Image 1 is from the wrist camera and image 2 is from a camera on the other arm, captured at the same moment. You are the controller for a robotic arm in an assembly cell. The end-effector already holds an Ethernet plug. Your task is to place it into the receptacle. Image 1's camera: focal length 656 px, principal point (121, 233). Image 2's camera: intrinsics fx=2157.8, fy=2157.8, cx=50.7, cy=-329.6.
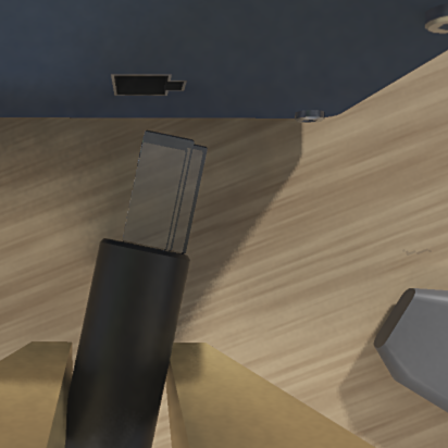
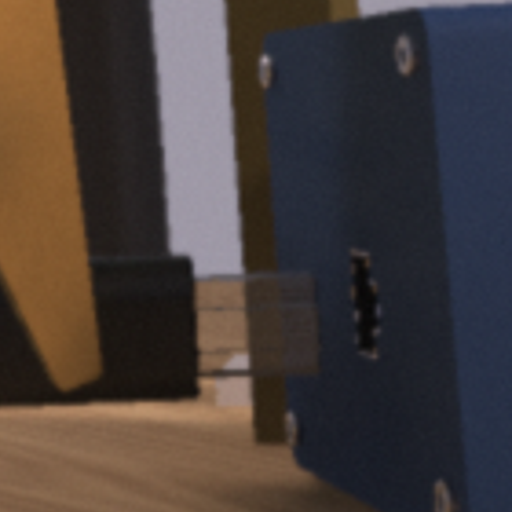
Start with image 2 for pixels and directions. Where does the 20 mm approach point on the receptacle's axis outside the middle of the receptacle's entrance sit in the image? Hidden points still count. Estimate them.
(210, 314)

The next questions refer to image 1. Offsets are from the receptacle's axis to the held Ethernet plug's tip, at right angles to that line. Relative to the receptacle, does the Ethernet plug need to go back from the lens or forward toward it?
Forward toward the lens, 1.5 mm.

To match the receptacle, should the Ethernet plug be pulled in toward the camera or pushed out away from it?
Pulled in

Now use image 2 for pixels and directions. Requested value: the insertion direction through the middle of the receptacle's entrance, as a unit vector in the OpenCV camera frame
[0.99, -0.02, 0.17]

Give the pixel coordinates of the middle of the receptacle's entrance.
(363, 303)

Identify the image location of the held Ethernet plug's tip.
(316, 321)

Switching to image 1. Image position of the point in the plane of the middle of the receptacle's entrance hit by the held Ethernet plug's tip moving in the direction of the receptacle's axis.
(167, 87)

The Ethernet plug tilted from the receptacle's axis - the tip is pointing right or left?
right

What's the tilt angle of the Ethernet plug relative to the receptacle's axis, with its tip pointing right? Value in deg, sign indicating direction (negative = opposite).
11

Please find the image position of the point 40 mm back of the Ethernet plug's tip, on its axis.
(108, 422)

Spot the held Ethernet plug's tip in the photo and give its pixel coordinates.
(166, 140)

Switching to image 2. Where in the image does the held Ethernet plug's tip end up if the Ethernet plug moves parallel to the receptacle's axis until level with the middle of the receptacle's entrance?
(373, 317)

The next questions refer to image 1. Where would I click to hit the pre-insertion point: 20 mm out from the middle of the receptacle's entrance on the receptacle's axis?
(140, 231)

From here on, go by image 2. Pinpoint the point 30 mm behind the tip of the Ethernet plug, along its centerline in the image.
(76, 331)

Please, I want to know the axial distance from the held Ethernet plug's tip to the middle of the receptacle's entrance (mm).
7.4 mm

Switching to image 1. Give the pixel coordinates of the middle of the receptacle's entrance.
(141, 85)

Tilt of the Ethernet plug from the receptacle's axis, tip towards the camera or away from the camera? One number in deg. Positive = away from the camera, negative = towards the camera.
1

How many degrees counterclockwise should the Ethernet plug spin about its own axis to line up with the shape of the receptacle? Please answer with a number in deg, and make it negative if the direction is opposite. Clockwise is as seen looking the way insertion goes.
2

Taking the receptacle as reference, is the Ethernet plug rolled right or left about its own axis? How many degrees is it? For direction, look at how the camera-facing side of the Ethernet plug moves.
right, 2°

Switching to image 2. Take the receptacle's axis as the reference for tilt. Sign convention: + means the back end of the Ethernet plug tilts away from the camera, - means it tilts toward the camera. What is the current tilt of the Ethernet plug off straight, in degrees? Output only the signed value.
+11

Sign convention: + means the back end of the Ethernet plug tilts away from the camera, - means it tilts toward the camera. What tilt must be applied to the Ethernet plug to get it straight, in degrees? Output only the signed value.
-11

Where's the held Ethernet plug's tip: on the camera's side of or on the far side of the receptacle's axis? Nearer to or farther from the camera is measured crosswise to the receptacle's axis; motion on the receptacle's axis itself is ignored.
camera's side

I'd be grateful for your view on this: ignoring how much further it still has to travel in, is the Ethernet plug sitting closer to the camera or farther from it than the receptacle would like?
closer
